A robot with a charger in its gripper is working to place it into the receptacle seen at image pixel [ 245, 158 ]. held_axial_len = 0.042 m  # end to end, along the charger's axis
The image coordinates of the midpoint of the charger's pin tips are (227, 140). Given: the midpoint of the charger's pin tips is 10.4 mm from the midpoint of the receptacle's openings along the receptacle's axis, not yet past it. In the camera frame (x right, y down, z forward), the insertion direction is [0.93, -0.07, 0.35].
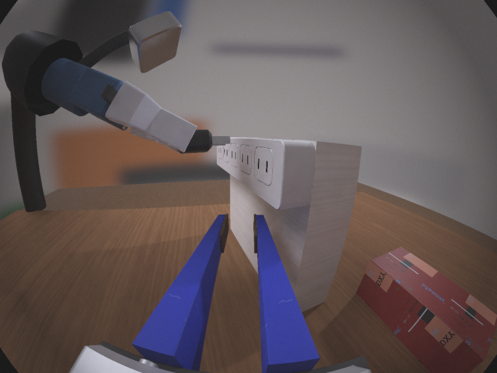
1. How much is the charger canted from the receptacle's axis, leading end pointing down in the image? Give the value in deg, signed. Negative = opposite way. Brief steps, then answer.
Leading end at (227, 140)
30 mm back along its center line: (192, 141)
If it were straight, that would be at (192, 141)
The difference has a component of 0.5 px down in the image
At about 1.23 px/mm, that's 0.5 / 1.23 = 0.4 mm
Its rear end leans asin(0.4 / 30) = 1° that way, so its leading end points up in the image
=> -1
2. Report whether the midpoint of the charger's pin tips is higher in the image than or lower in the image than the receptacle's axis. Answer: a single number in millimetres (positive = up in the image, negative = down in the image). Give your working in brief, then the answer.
Leading end at (227, 140), receptacle at (245, 158)
Gap along the axis ≈ 10.4 mm
Pushed straight in, it lands at (239, 140)
Its miss has a component of 18.0 px up in the image
Scale that way ≈ 1.2 px/mm
Offset = 18.0 / 1.2 = 15.0 mm
=> 15.0
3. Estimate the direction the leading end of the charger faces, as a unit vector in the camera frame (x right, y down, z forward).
[0.91, -0.09, 0.41]
